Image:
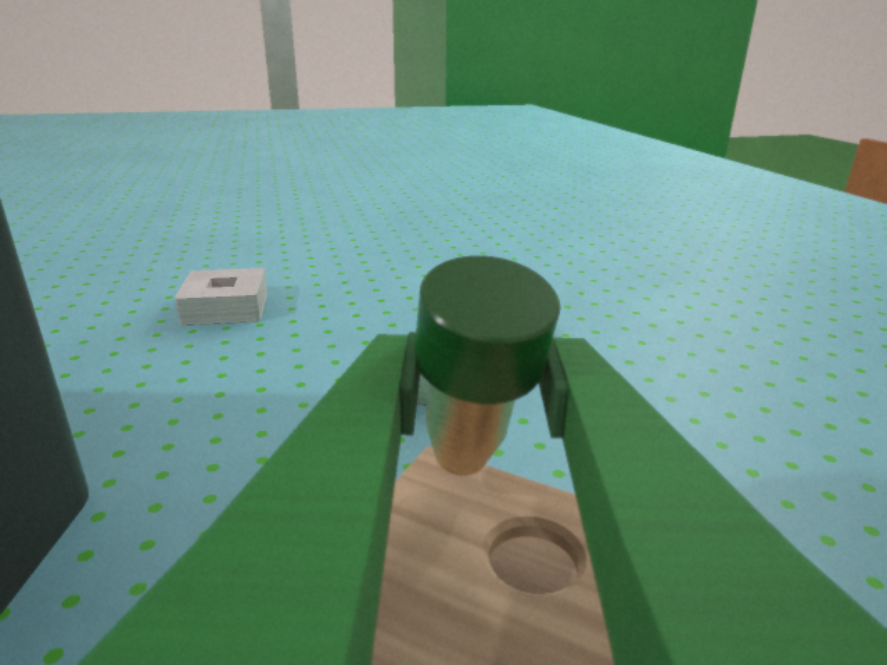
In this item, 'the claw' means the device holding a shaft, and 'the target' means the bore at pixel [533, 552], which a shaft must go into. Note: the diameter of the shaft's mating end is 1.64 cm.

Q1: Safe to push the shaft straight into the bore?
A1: No. Swing the shaft's back end 7° left and 14° farther from the camera, pivoting on its tip. Move the shaft 15.5 mm right and 17.8 mm closer to the camera. Then slide it straight in.
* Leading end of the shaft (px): (460, 453)
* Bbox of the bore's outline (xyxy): [489, 521, 579, 588]
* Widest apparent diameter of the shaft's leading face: 53 px
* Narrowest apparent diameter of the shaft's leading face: 42 px
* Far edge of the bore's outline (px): (533, 521)
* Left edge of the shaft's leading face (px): (434, 449)
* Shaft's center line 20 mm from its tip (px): (473, 386)
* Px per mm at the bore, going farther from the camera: 4.0
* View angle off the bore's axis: 45°
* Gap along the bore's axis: 7.8 mm
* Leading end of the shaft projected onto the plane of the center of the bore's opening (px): (460, 483)
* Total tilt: 15°
